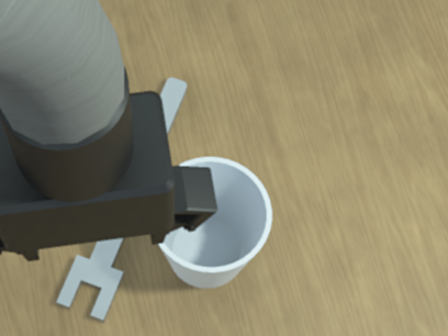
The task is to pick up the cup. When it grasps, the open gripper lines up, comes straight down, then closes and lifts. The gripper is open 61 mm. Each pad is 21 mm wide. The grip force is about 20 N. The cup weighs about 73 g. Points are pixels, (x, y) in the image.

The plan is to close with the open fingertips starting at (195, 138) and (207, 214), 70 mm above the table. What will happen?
It's held firmly, and lifts cleanly.
